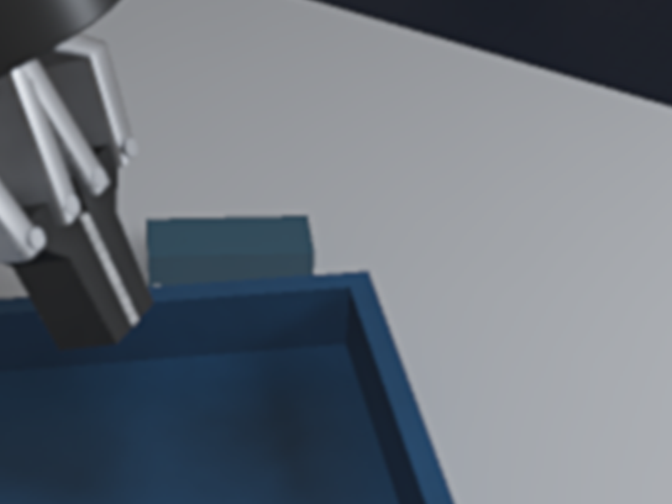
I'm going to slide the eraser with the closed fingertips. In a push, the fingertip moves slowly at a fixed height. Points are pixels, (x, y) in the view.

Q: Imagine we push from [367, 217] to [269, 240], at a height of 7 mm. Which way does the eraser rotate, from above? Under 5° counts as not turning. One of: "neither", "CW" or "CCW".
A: neither
